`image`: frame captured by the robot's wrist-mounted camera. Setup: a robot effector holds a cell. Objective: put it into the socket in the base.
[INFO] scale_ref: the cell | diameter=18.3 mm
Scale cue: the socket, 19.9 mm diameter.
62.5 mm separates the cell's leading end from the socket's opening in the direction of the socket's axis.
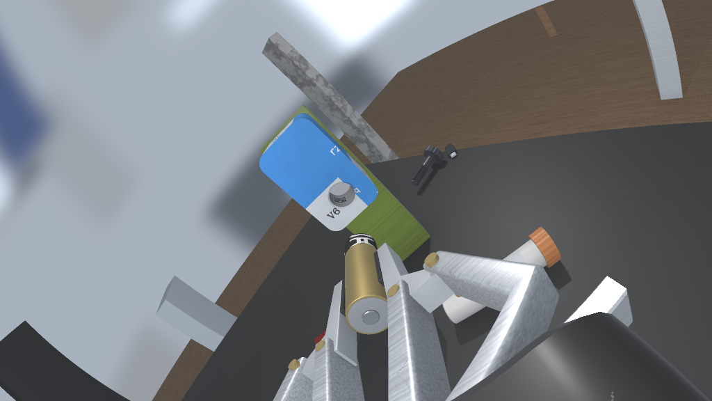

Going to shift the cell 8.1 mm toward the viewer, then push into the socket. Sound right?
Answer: Not yet. Swing the cell's back end 4° to the right and 11° away from the viewer, pivoting on its leading end. Then make that move, and guide it straight in.
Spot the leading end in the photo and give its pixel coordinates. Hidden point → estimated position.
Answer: [360, 247]
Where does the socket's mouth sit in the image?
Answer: [342, 195]
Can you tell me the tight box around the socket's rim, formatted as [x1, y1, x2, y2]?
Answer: [329, 183, 355, 207]
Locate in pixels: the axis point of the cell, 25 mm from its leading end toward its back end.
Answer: [363, 267]
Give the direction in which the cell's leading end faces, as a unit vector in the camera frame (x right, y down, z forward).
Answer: [-0.04, -0.23, 0.97]
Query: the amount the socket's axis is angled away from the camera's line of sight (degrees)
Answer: 23°
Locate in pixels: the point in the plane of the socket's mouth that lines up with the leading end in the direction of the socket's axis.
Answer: [345, 205]
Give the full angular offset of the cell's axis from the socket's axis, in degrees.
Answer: 12°
